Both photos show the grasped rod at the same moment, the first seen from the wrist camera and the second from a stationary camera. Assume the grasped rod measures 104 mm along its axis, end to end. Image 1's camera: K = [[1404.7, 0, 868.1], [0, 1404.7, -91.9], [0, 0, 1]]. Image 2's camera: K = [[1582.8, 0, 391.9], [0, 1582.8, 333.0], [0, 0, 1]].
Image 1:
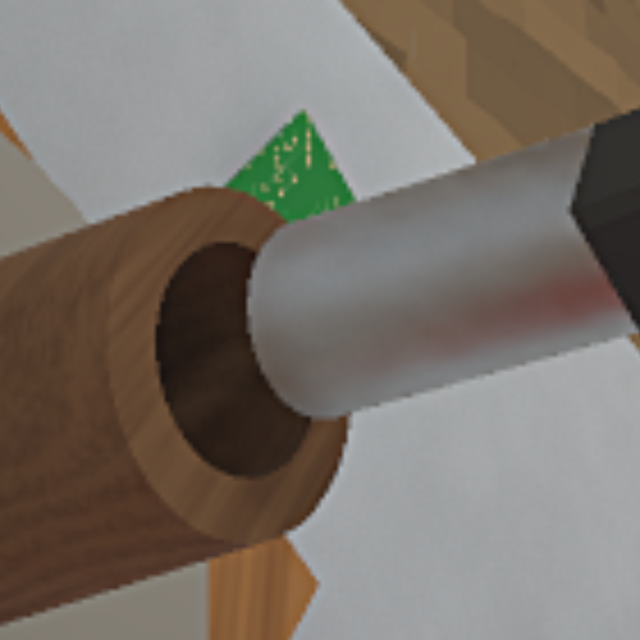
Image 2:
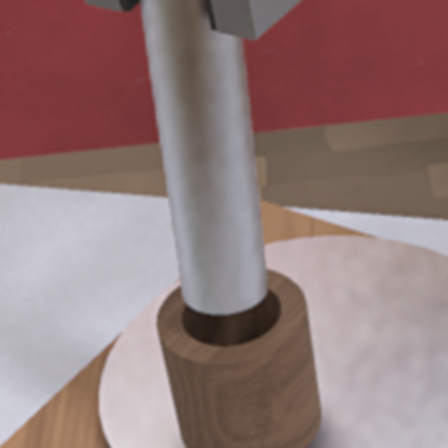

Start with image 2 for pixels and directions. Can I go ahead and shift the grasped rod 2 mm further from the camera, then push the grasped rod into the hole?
No. Swing the grasped rod's tail end 2.7 deg to the left and 3.1 deg nearer to the camera, pivoting on its tip. Then make that move, and slide it straight in.
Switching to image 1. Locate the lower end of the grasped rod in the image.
x=318, y=317
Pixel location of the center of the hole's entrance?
x=242, y=356
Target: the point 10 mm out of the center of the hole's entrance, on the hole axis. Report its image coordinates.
x=321, y=329
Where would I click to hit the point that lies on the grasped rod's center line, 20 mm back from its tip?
x=475, y=270
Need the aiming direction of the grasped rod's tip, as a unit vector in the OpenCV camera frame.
[-0.92, 0.32, 0.23]
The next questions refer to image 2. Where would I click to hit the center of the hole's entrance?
x=231, y=313
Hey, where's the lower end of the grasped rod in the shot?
x=225, y=288
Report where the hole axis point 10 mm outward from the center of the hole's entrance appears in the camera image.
x=226, y=282
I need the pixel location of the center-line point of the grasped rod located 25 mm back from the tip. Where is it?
x=214, y=204
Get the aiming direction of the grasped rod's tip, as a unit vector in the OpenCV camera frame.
[0.04, 0.80, 0.60]
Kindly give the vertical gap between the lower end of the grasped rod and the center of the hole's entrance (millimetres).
9
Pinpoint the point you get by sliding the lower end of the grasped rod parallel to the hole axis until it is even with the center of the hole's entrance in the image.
x=230, y=317
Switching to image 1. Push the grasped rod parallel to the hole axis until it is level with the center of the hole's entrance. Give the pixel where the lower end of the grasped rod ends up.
x=244, y=342
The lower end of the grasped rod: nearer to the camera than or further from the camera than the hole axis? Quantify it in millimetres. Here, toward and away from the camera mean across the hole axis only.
1 mm further
